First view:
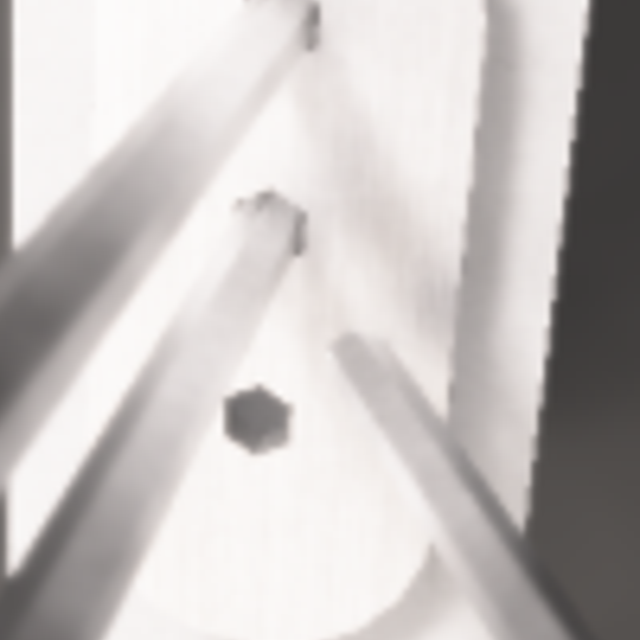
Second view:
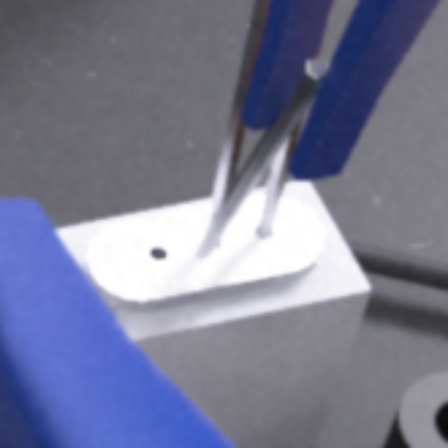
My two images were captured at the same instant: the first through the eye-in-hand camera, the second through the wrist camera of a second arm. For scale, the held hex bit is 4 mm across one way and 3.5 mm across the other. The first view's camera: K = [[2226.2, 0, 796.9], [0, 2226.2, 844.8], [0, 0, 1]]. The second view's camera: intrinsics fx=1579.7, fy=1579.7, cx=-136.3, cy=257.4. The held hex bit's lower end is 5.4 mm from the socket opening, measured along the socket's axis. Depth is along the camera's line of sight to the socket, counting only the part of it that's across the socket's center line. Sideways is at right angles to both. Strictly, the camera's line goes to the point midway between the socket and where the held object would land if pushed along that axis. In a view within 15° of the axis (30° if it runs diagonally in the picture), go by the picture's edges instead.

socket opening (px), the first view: (257, 420)
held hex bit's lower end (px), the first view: (357, 357)
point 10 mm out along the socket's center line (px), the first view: (233, 476)
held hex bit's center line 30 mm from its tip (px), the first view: (498, 571)
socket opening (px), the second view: (158, 253)
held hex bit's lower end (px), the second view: (202, 252)
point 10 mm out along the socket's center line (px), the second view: (164, 222)
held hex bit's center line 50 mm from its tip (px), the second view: (266, 149)
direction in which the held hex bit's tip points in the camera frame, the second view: [-0.03, 0.37, 0.93]
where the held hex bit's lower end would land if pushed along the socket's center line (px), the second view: (198, 269)
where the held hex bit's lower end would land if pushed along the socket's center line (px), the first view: (366, 331)

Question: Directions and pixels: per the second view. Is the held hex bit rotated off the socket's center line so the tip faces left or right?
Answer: left

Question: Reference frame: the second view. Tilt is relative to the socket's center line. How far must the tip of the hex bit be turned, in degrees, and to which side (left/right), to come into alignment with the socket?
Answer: 8 degrees, right

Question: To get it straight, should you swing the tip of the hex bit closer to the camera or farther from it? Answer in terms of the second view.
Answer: closer

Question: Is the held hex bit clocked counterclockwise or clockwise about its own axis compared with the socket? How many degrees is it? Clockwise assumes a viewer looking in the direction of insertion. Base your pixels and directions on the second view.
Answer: counterclockwise, 10°

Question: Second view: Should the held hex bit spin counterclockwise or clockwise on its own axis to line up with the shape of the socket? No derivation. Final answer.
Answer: clockwise

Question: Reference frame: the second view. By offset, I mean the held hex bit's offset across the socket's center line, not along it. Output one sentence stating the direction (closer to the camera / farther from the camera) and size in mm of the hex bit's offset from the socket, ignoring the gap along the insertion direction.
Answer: The hex bit is 2.1 mm closer to the camera.

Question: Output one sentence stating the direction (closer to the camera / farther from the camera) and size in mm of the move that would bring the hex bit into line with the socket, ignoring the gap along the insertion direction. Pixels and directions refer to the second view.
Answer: Move it 2.1 mm farther from the camera.
